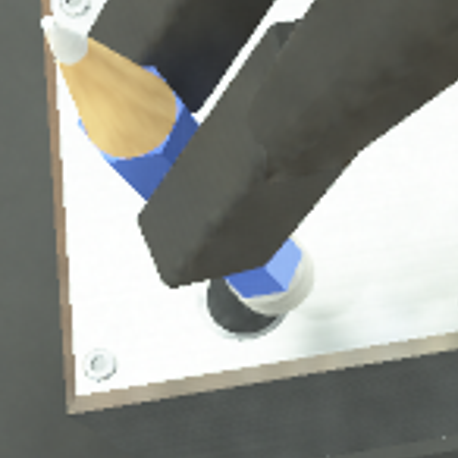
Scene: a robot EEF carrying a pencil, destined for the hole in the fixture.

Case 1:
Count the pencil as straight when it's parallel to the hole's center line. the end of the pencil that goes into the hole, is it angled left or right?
right

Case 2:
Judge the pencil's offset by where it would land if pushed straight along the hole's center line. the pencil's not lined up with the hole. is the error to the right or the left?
to the right

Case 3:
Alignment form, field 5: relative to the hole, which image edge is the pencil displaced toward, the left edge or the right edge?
Right edge

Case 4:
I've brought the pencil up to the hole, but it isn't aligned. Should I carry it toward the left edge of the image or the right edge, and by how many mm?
The left edge, 8 mm

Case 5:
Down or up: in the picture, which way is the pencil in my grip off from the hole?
down

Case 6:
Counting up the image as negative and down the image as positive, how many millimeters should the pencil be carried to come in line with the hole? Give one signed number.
-2 mm

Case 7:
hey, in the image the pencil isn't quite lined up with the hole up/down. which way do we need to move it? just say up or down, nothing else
up
